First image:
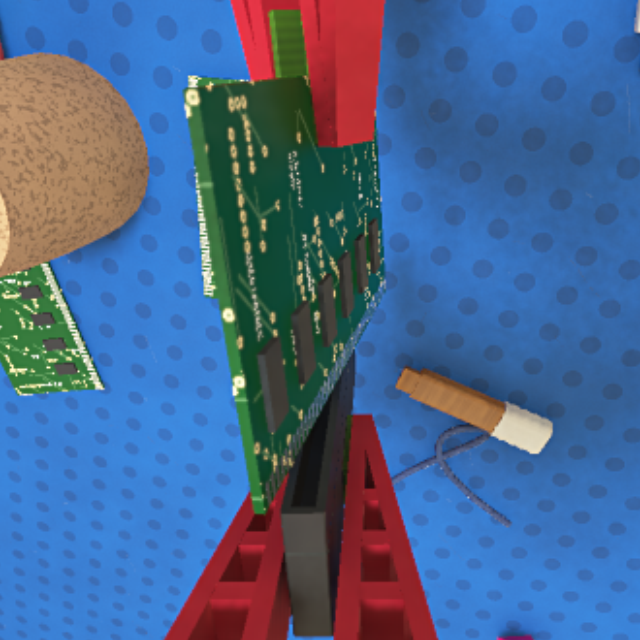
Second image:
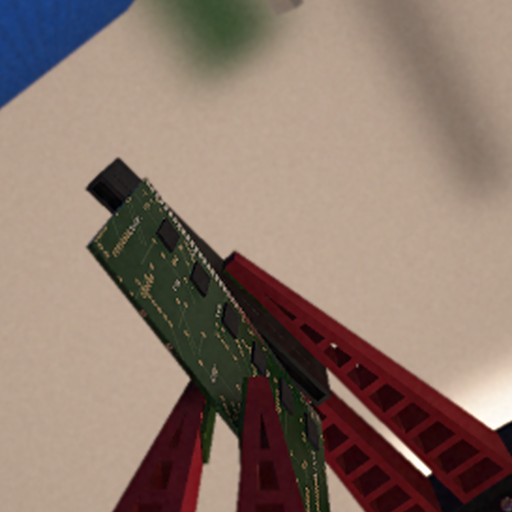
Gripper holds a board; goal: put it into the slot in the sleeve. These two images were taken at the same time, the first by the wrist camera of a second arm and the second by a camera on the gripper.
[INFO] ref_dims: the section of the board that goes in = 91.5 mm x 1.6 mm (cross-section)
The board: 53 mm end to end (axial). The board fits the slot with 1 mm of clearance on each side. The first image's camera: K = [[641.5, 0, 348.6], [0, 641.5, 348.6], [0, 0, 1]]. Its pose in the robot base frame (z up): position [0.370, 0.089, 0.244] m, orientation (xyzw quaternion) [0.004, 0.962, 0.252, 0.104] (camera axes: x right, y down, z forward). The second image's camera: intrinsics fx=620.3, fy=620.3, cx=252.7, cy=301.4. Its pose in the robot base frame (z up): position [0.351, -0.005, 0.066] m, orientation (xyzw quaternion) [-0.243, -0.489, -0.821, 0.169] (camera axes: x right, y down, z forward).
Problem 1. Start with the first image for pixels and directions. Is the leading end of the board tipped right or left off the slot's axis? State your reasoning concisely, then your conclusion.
Leading end at (341, 367)
30 mm back along its center line: (327, 216)
If it were straight, that would be at (332, 215)
The difference has a component of 5.5 px left
At about 5.6 px/mm, that's 5.5 / 5.6 = 1.0 mm
Its tail end leans asin(1.0 / 30) = 2° that way, so its leading end points right
Final answer: Right
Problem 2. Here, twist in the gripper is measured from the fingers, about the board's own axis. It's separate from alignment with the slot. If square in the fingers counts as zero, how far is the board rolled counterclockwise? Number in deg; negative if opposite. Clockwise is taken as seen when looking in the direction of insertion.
31
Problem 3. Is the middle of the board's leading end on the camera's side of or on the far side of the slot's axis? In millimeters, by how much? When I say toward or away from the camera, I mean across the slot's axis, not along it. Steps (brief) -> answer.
The first image: leading end at (341, 367), slot at (328, 364)
The second image: leading end at (238, 309), slot at (217, 299)
Let g be the gap along the axis, d the offset away from the first image's camera, and s the offset to the right in the first image
s ≈ 2.6 mm
In the first image it looks -0.7 mm out along the axis: 0.9 g + 0.43 d = -0.7
In the second image it looks 6.7 mm across the axis (right is positive): -0.85 d + 0.52 s = 6.7
Solving: g = 2.2 mm, d = -6.3 mm
Final answer: 6.3 mm to the camera's side
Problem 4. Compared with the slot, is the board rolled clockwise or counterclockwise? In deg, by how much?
11° clockwise
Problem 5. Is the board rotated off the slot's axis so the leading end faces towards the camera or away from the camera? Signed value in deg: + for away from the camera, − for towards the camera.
0
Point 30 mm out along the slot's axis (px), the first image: (318, 221)
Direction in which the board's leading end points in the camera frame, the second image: [0.04, -0.42, 0.91]
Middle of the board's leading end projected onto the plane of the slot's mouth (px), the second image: (239, 306)
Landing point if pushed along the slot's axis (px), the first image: (341, 377)
